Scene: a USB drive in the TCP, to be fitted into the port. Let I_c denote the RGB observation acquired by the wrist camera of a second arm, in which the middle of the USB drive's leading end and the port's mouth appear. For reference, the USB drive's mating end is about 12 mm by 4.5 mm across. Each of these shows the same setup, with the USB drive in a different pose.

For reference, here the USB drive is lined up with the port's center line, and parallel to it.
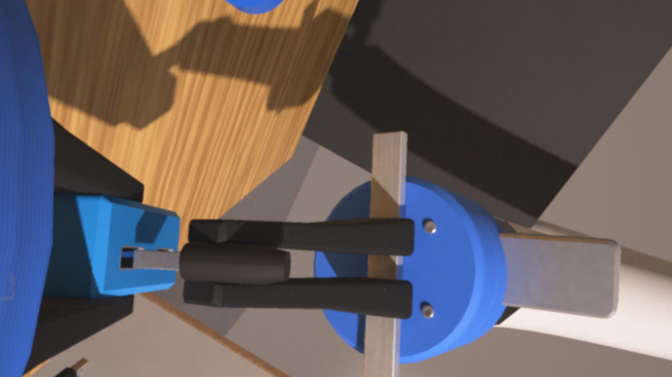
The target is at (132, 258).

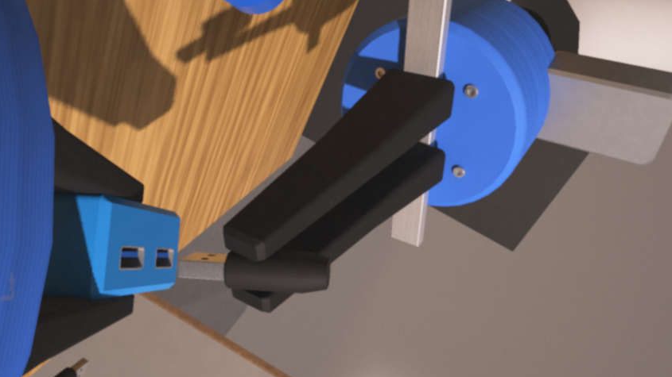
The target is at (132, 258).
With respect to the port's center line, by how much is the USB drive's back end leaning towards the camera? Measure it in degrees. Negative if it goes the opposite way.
+0.6

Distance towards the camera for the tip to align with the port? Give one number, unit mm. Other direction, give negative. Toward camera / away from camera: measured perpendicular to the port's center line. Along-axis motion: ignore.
+3.6

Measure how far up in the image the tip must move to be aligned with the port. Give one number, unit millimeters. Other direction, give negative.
+0.8

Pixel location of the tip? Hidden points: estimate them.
(186, 264)

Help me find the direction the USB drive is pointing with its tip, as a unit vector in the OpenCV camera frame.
[-0.99, -0.05, 0.09]

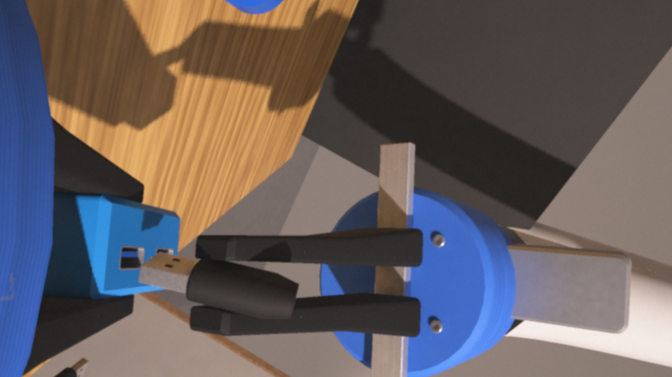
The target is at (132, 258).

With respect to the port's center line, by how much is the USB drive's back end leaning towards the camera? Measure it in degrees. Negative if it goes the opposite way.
-5.5

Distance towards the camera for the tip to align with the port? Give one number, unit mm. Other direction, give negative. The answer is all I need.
-3.7

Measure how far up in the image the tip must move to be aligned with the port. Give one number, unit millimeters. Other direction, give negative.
+1.8

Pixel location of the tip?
(148, 266)

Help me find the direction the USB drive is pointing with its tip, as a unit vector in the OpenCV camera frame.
[-0.97, -0.23, 0.01]

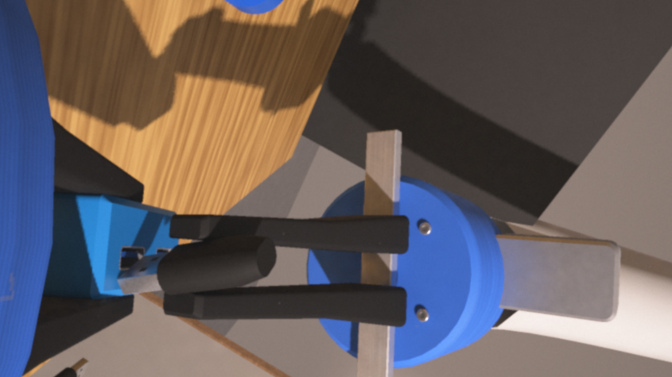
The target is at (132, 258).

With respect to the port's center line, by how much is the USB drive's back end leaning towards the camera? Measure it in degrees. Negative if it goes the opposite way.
+15.4

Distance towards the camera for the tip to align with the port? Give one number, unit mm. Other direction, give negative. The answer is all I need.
-1.6

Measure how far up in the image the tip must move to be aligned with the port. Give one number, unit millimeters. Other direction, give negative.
+4.2

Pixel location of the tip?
(133, 274)

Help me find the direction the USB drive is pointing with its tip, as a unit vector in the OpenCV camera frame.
[-0.94, 0.16, 0.31]

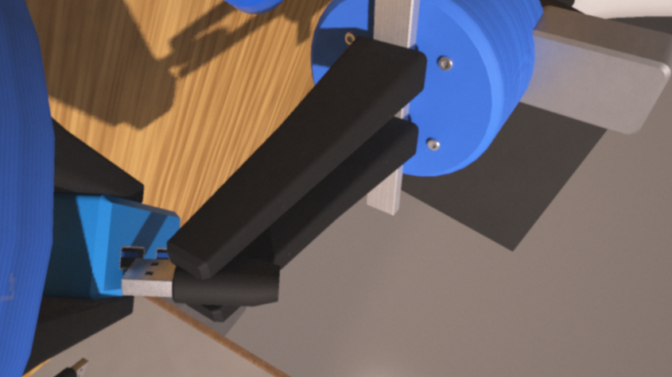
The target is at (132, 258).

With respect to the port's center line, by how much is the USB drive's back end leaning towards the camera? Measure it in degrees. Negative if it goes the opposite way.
-9.8

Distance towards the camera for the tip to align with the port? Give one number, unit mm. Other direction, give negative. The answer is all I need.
-3.6

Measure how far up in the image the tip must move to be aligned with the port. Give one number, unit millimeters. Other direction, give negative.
+4.5

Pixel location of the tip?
(128, 275)

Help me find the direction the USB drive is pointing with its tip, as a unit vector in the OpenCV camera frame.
[-0.99, -0.07, -0.09]

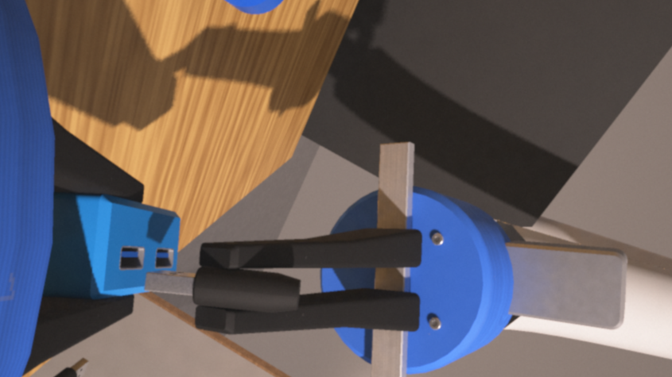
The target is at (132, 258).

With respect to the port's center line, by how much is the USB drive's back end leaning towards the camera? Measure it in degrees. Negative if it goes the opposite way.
-4.7

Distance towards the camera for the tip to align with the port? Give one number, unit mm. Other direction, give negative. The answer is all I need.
0.0

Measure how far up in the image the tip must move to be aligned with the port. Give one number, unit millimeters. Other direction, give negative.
+5.2

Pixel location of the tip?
(152, 279)

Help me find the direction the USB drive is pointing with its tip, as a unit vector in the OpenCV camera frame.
[-0.99, -0.10, 0.00]

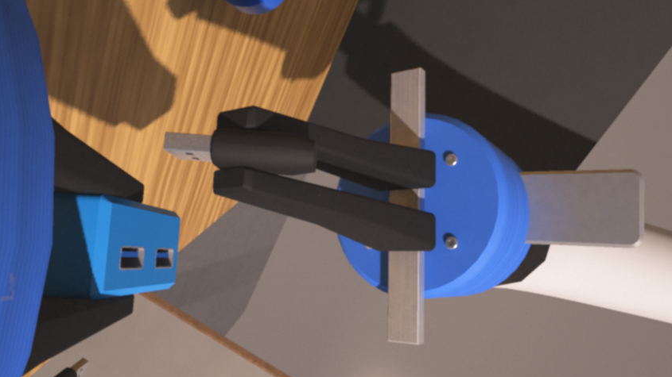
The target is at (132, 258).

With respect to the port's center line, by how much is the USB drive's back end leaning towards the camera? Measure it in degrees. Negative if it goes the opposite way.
-1.8

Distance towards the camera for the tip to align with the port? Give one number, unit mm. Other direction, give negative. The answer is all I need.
+0.8

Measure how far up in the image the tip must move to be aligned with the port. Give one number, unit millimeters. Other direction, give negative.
-29.2

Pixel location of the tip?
(171, 146)

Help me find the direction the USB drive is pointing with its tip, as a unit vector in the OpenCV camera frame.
[-1.00, -0.08, 0.05]
